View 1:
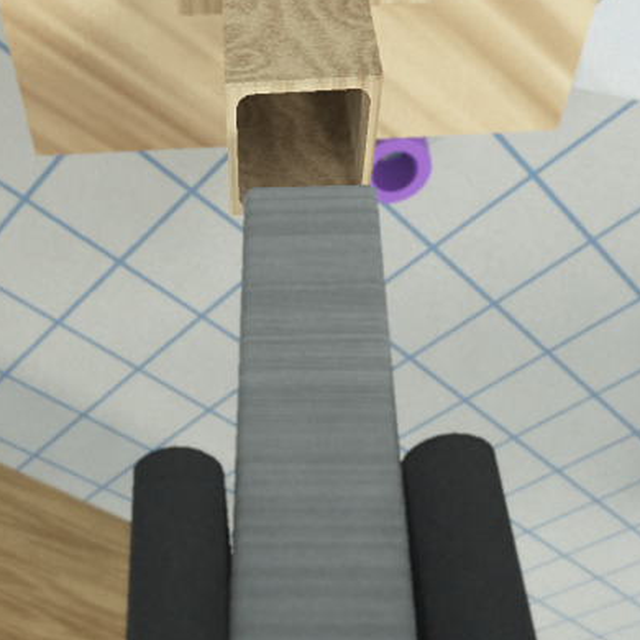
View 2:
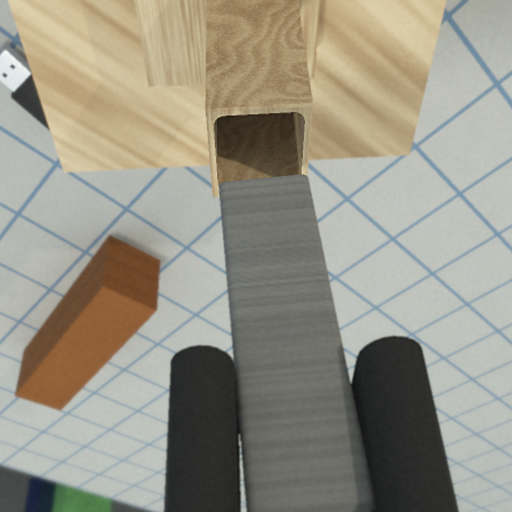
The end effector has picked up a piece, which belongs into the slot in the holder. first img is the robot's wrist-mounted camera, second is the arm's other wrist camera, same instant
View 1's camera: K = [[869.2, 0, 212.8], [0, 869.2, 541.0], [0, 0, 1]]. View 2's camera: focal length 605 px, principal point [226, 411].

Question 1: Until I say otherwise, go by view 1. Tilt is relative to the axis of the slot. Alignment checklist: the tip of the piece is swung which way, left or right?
right
